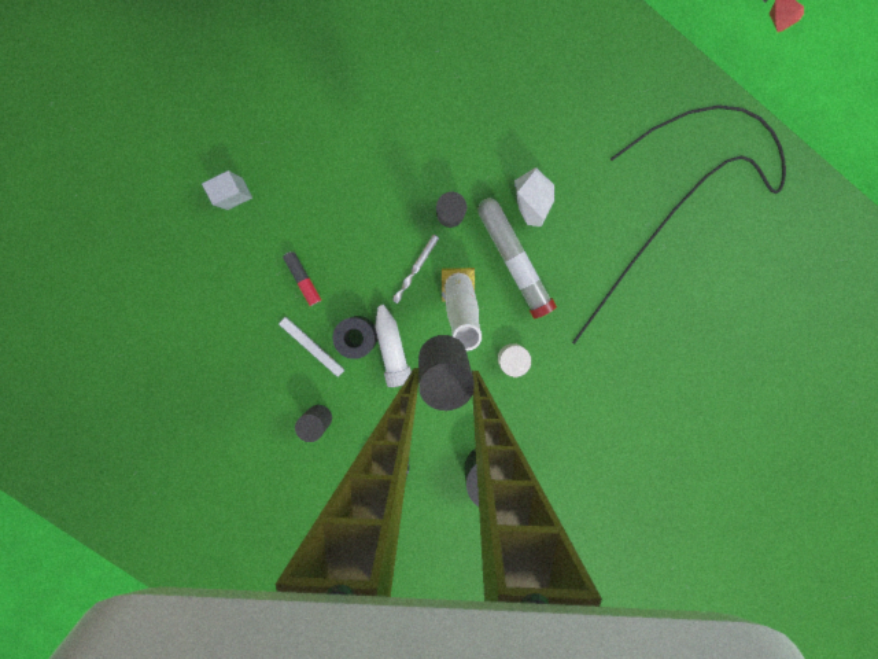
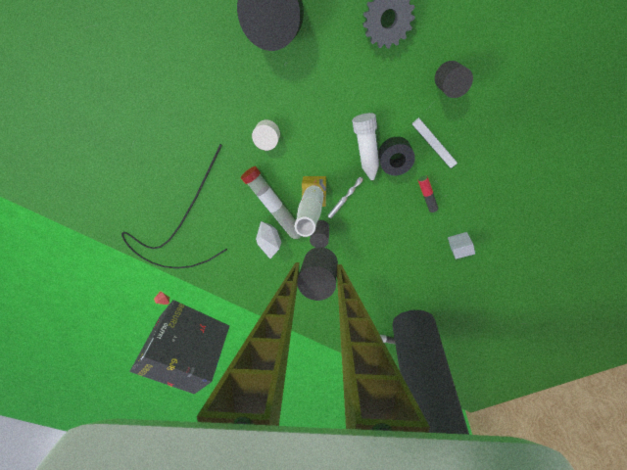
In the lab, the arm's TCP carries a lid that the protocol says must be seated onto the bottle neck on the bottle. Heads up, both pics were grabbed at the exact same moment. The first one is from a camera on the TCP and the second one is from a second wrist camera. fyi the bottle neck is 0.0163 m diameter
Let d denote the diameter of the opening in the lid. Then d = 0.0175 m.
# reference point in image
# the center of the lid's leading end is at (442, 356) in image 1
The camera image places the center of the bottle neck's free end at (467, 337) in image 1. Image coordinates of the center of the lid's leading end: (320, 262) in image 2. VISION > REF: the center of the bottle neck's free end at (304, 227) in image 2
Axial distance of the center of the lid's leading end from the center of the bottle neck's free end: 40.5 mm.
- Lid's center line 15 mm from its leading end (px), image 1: (444, 372)
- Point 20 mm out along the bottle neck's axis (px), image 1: (469, 353)
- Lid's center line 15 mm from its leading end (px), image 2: (318, 273)
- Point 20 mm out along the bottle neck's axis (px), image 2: (302, 237)
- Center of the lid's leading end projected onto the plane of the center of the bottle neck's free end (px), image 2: (323, 238)
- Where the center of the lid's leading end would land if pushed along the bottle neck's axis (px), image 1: (441, 322)

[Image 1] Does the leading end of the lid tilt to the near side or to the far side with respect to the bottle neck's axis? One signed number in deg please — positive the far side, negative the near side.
-1

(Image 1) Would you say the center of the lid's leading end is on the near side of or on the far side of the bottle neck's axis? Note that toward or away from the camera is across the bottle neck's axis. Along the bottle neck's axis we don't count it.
Near side

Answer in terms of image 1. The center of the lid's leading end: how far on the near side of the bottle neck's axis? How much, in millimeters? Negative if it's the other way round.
11

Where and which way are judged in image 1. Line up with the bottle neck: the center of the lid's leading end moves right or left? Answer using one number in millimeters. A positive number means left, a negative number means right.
-13

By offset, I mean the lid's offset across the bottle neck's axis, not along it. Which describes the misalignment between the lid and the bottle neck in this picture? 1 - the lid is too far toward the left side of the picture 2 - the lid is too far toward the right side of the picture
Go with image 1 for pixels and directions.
1

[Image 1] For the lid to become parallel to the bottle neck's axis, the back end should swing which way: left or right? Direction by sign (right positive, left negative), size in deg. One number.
-2

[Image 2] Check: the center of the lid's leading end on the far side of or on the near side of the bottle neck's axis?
Far side
